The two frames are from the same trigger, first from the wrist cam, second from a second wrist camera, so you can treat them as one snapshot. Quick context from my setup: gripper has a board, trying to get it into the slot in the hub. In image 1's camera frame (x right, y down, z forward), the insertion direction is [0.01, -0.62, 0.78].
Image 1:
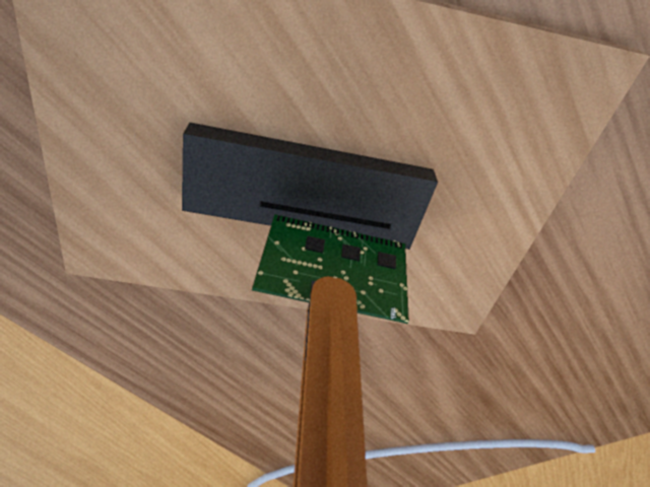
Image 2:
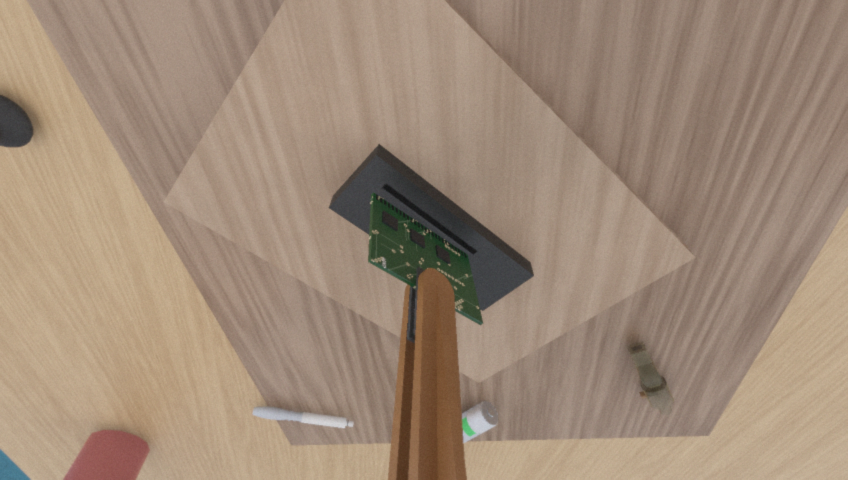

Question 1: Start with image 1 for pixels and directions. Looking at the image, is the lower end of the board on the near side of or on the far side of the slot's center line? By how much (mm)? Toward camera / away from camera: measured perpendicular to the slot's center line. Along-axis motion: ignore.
1 mm to the far side
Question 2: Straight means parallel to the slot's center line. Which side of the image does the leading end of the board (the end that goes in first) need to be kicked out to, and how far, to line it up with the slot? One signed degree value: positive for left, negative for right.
5°
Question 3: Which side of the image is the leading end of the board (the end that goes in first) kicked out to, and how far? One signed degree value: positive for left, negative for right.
-5°
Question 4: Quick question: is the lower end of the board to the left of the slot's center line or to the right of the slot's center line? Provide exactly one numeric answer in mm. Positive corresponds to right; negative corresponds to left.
+5
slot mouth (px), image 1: (326, 216)
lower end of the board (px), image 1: (340, 230)
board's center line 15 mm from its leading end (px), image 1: (337, 254)
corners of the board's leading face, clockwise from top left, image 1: (276, 214), (403, 242), (402, 245), (275, 217)
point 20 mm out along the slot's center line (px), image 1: (326, 246)
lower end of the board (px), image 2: (422, 226)
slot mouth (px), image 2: (432, 222)
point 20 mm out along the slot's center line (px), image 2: (431, 250)
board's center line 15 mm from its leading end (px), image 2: (424, 248)
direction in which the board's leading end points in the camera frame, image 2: [-0.07, -0.63, 0.78]
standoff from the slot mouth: 8 mm
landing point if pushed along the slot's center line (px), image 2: (422, 215)
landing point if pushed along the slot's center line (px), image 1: (339, 218)
